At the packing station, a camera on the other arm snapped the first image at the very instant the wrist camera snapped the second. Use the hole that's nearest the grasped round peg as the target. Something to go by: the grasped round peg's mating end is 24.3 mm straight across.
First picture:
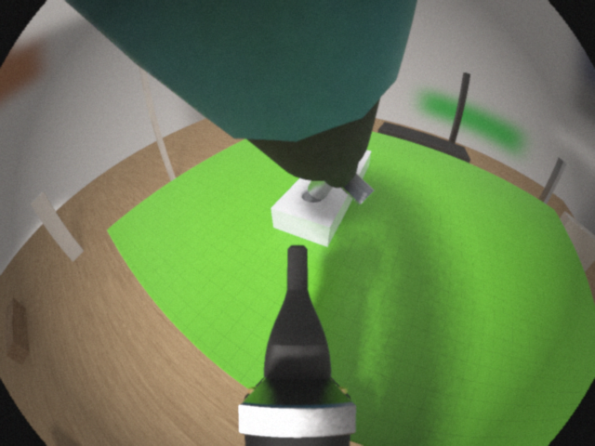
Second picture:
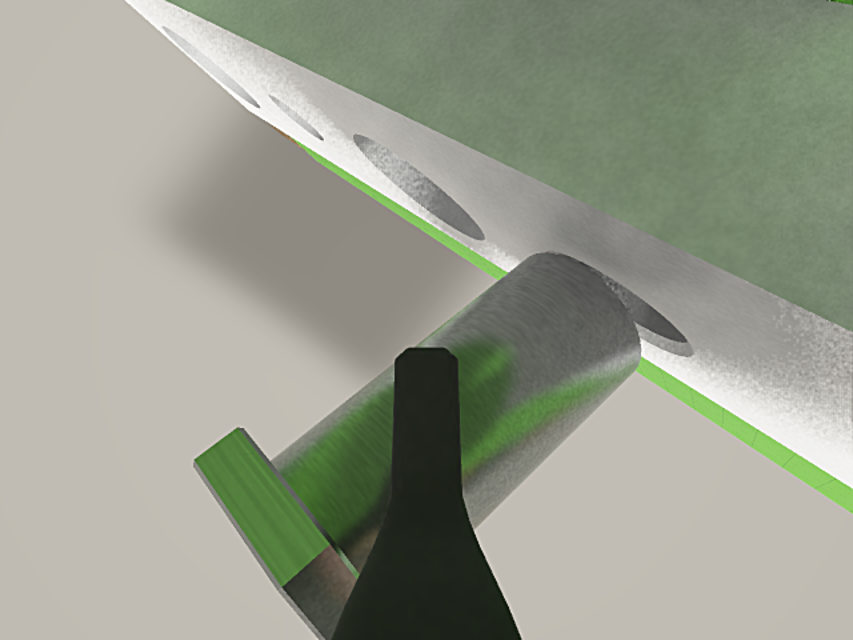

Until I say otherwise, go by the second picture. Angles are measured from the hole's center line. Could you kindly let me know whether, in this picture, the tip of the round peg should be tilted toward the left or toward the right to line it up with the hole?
The tip should be tilted toward the left.

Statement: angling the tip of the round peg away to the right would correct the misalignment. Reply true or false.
false

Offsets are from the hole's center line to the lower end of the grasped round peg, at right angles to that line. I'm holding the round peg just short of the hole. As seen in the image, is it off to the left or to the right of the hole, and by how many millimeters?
To the left, 3.7 mm

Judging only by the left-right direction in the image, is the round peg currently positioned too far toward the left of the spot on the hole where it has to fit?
Yes

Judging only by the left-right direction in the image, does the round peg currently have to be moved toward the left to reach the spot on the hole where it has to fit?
No

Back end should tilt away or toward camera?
away

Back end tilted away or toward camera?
toward

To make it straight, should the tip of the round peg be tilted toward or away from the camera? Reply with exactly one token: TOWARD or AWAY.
TOWARD

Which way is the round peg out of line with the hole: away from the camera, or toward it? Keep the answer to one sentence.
It is out of line toward the camera.

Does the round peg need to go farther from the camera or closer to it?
Farther from the camera, by 3.2 mm.
